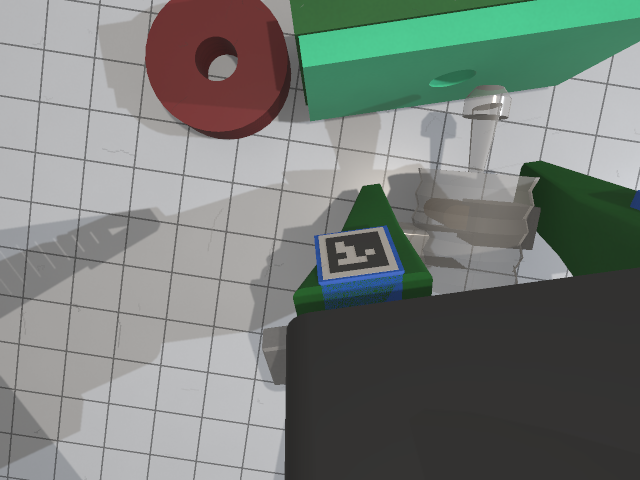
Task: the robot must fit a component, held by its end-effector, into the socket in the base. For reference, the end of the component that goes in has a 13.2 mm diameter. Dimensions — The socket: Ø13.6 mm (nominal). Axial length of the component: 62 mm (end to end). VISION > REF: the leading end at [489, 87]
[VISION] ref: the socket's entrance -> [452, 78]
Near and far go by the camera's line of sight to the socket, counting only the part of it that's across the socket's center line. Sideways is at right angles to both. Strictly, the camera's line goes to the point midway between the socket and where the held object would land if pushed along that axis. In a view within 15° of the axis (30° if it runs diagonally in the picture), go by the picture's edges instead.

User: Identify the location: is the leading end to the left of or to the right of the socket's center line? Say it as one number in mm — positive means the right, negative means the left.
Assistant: 10.0
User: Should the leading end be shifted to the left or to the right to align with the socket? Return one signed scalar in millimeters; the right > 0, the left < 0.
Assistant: -10.0
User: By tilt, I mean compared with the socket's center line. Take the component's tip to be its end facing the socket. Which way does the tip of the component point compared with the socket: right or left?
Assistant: Right
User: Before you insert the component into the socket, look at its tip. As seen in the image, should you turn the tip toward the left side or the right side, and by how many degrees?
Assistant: The left side, 15 degrees
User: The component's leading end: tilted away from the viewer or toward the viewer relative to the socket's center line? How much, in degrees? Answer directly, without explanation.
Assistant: toward, 2°
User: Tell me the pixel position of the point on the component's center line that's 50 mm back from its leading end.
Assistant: [462, 247]
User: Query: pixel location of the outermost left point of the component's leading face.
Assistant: [475, 87]
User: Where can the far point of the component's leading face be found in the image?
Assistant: [489, 90]
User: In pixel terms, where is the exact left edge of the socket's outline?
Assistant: [429, 85]
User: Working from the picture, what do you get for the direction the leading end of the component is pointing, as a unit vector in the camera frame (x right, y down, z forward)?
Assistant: [0.08, -0.97, -0.22]
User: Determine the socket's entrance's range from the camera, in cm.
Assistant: 12.6 cm
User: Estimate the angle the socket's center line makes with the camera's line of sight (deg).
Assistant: 74°
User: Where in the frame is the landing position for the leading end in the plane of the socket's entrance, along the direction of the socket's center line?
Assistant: [488, 73]
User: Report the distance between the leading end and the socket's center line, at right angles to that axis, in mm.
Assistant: 10.8 mm
